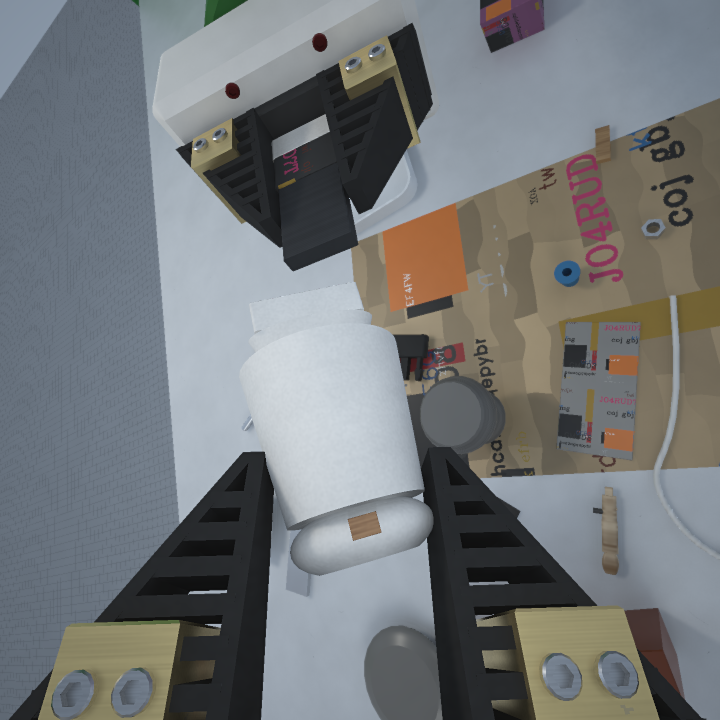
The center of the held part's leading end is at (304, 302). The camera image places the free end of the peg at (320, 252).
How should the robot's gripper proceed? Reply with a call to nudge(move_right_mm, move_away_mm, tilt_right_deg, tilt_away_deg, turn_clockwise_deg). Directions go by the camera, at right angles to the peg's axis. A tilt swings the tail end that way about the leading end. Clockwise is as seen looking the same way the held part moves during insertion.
nudge(6.0, 6.3, -7, -5, -23)
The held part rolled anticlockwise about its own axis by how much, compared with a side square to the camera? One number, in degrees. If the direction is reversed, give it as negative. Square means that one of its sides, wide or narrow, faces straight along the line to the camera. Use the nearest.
-3
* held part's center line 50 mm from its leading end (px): (354, 498)
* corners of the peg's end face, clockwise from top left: (282, 260), (351, 231), (359, 244), (292, 271)
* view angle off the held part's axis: 57°
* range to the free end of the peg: 13.2 cm
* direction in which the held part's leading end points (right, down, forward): [-0.26, -0.88, 0.40]
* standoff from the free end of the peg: 22.8 mm
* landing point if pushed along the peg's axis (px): (298, 238)
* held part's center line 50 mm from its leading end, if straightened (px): (324, 500)
